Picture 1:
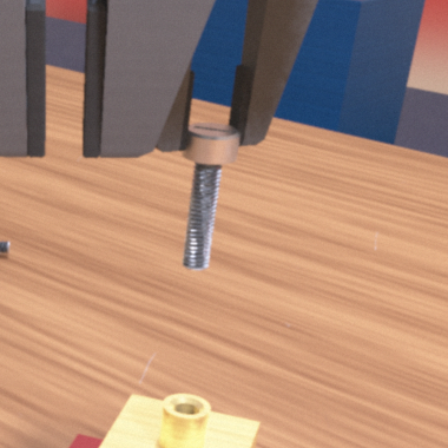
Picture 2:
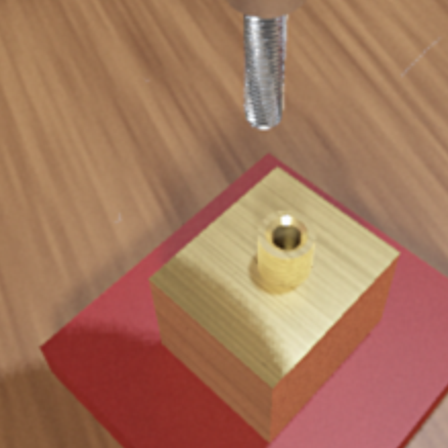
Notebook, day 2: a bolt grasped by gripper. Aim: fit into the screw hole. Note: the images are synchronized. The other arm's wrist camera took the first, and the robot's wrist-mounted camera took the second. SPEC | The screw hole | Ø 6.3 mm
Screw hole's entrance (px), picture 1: [186, 405]
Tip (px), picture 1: [194, 265]
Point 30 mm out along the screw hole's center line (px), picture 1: [201, 293]
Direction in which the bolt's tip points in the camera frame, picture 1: [-0.03, 0.86, 0.50]
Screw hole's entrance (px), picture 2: [286, 234]
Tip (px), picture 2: [263, 115]
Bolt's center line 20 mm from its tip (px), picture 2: [265, 16]
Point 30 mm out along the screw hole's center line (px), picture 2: [293, 135]
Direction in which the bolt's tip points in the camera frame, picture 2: [0.02, 0.63, 0.77]
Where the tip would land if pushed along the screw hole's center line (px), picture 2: [261, 250]
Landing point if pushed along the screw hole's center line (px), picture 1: [175, 416]

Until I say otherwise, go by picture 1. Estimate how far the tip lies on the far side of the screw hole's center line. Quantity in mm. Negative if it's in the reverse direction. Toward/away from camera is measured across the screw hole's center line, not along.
-6.0

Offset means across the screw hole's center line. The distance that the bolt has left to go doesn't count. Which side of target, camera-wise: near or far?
Near.

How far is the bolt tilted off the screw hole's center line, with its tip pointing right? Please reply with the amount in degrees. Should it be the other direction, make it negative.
0

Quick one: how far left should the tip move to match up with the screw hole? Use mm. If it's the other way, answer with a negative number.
-2.2

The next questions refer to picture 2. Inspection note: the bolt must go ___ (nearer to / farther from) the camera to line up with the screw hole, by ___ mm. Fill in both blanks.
Farther from, 4.1 mm

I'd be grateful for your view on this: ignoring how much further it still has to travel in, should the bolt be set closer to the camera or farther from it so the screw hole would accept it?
farther
